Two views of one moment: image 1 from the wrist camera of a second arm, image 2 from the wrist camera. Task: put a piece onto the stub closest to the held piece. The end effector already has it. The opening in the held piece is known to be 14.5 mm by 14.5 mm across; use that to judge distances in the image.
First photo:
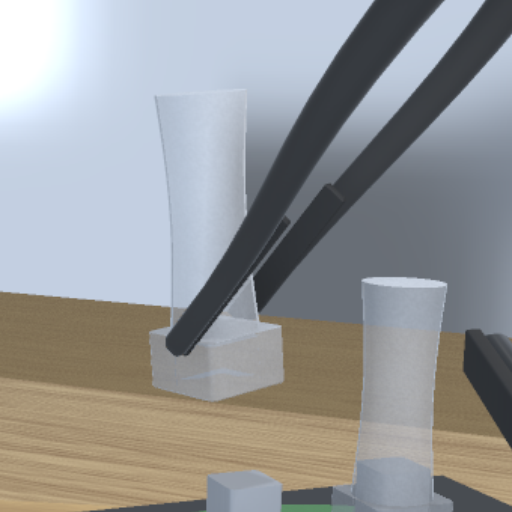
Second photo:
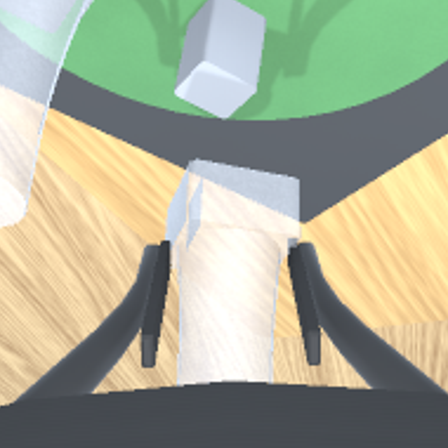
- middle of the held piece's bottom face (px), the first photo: [218, 384]
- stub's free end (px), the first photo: [244, 479]
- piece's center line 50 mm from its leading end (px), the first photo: [204, 161]
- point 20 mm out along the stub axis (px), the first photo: [247, 394]
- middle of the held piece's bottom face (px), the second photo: [231, 195]
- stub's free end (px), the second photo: [214, 91]
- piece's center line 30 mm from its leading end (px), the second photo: [226, 337]
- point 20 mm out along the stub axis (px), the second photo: [201, 168]
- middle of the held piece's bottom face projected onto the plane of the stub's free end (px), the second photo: [244, 106]
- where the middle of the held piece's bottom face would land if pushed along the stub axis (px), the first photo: [214, 482]
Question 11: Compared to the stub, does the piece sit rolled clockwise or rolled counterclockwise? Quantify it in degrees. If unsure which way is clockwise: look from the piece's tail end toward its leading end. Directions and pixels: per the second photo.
counterclockwise, 15°
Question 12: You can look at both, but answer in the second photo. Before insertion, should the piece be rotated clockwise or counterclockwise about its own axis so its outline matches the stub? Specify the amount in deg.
clockwise, 15°
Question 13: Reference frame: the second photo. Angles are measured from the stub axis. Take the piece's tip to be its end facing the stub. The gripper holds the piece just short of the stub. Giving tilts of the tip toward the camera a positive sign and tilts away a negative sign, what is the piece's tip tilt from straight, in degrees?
+2°
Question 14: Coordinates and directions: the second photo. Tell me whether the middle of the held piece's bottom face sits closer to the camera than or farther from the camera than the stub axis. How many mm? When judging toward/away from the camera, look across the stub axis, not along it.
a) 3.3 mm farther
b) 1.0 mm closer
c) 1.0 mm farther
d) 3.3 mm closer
a
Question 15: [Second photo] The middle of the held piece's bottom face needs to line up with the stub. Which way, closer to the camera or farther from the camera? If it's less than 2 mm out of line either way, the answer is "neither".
closer
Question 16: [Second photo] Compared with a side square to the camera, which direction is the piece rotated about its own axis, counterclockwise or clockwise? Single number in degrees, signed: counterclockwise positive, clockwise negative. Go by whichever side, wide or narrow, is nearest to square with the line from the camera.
-16
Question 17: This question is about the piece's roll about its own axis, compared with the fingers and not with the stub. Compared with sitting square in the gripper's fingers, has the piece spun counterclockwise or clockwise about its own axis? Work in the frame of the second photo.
clockwise
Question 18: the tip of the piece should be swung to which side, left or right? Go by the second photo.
right
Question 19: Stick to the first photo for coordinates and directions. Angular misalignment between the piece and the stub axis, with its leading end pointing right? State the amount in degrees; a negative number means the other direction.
5
